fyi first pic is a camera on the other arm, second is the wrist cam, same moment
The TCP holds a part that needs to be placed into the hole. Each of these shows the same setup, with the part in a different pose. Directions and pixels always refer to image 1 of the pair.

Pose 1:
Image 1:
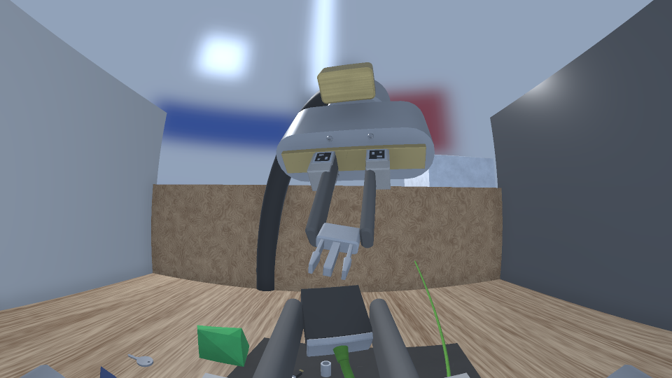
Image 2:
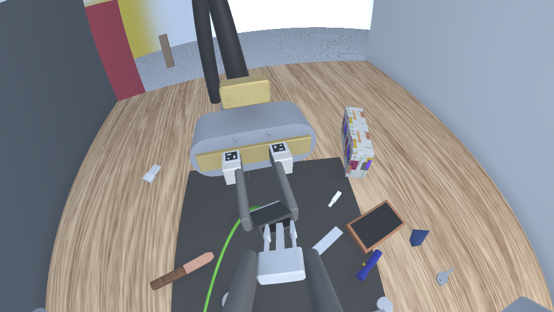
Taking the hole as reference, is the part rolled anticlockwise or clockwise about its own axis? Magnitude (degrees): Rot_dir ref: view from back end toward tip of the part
1° clockwise
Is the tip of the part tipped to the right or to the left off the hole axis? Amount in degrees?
20° left
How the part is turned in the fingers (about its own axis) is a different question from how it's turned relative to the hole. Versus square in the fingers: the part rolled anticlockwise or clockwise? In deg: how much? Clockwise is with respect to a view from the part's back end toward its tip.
10° anticlockwise
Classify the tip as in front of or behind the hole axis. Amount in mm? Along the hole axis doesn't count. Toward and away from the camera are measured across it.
5 mm in front
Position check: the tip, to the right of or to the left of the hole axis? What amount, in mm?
1 mm right
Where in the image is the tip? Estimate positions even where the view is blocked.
(326, 272)
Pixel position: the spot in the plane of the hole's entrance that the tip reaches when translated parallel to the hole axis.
(330, 287)
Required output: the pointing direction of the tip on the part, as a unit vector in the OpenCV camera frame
[-0.19, 0.32, -0.93]

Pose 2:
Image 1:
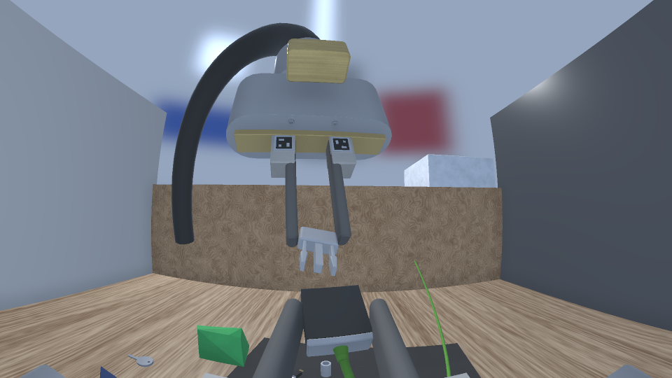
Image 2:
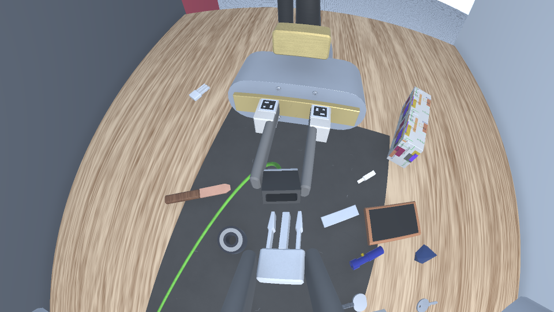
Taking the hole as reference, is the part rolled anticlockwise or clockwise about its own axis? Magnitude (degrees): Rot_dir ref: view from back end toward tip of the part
9° anticlockwise
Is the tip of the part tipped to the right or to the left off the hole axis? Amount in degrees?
4° left
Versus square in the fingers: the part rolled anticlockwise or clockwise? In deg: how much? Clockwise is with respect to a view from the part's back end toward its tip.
10° anticlockwise
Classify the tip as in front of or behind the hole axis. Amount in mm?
1 mm in front
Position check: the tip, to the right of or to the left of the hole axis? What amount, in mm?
3 mm left
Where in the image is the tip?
(318, 269)
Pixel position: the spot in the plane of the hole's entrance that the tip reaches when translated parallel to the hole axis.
(323, 294)
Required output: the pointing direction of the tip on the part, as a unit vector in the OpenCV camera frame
[0.08, 0.24, -0.97]

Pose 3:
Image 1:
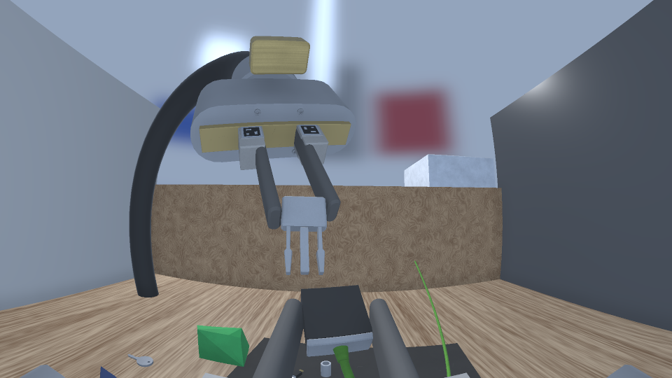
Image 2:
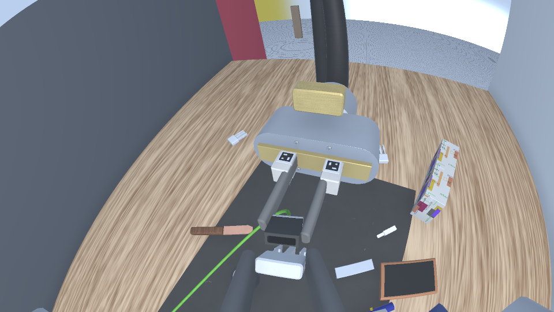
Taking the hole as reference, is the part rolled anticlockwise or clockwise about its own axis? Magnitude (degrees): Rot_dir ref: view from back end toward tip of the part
0°
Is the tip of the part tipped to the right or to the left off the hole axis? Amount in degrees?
6° left
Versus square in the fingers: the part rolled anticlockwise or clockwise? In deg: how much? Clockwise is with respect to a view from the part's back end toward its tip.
7° clockwise
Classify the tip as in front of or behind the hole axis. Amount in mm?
3 mm in front
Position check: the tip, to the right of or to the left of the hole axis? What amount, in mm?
10 mm left
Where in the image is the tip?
(304, 273)
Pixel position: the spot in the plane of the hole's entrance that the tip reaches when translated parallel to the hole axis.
(307, 293)
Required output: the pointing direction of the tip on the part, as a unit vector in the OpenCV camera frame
[0.07, 0.82, -0.56]

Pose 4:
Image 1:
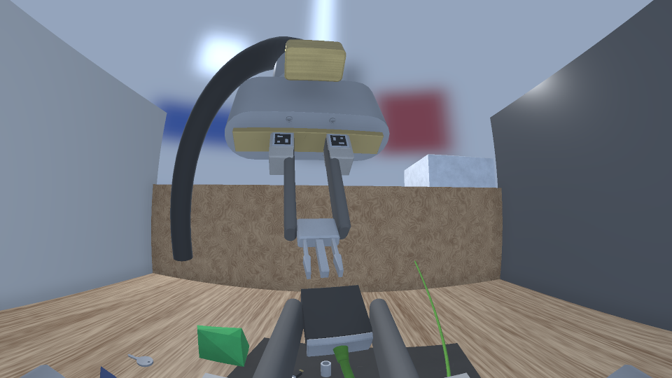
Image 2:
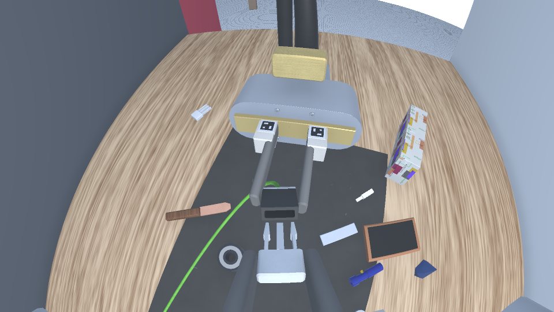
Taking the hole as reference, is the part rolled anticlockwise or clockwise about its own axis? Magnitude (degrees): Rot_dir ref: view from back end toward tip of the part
0°
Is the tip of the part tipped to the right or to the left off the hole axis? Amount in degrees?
0°
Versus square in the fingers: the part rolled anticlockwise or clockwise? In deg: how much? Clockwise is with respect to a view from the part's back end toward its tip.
0°
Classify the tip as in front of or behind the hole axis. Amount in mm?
0 mm
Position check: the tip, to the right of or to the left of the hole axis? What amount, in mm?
0 mm
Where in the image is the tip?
(325, 274)
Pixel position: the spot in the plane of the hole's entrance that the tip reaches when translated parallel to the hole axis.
(329, 294)
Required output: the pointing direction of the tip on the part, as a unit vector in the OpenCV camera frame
[0.18, 0.50, -0.85]

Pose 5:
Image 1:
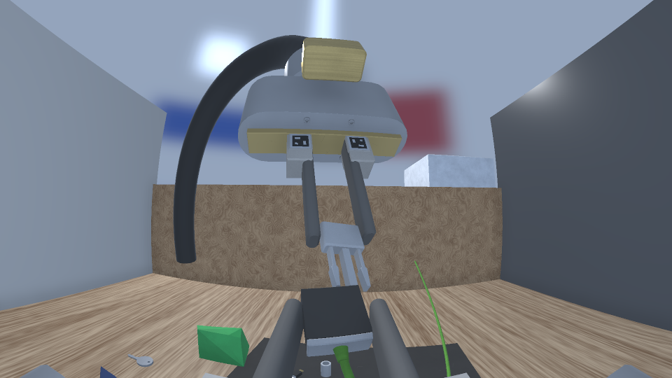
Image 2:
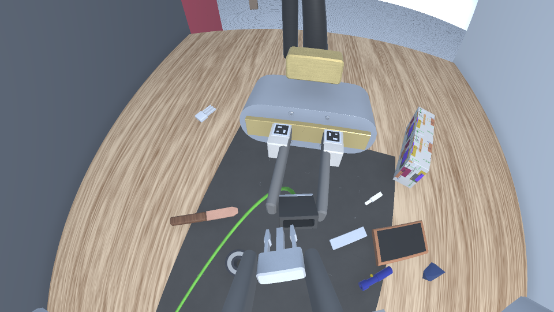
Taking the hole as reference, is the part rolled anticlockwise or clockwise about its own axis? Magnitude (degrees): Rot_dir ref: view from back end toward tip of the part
12° anticlockwise
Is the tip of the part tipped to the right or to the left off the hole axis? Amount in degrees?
2° left
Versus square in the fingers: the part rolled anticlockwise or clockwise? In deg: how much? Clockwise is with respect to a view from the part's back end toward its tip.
12° anticlockwise
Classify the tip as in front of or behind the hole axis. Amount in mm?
6 mm behind
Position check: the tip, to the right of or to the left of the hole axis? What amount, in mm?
12 mm right
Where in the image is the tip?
(352, 288)
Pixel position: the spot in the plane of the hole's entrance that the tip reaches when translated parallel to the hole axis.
(354, 294)
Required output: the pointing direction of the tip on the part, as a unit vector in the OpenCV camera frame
[0.16, 0.61, -0.78]
